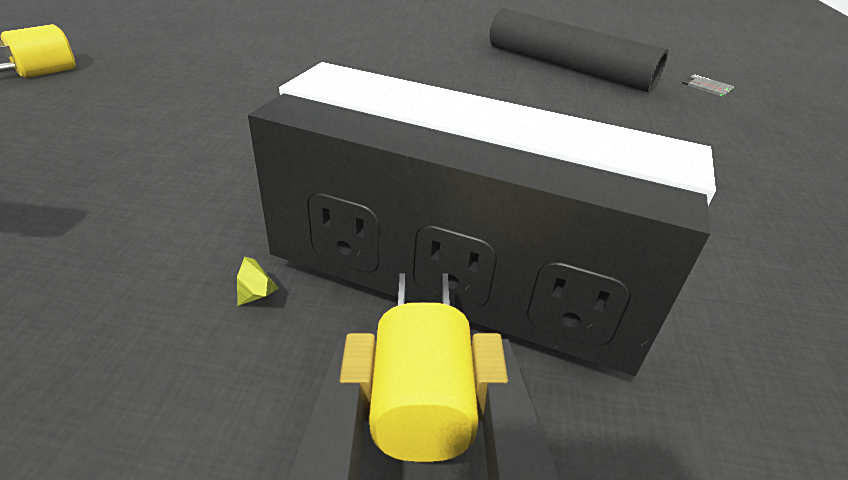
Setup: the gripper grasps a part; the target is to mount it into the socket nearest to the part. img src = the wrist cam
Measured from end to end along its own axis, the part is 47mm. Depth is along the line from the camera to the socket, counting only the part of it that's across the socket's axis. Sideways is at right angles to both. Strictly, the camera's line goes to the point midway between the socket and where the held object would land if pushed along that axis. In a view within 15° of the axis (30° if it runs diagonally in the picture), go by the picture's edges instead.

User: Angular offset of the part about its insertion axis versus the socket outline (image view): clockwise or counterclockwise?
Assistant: counterclockwise
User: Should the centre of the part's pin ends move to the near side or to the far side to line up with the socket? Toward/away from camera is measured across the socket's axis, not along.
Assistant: near side
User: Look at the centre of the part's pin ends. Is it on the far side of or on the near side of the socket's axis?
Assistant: far side
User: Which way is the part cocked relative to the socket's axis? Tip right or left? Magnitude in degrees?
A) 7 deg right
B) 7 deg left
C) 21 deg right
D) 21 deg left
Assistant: D
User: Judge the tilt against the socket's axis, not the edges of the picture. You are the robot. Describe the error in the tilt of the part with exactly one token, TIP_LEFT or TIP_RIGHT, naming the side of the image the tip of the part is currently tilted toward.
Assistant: TIP_LEFT
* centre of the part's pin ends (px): [423, 292]
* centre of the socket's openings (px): [452, 268]
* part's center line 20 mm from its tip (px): [423, 343]
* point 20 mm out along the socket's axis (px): [430, 309]
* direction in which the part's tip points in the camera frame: [0.00, -0.62, 0.79]
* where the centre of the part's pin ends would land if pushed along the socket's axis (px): [438, 266]
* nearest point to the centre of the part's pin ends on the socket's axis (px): [438, 295]
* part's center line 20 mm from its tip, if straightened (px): [397, 338]
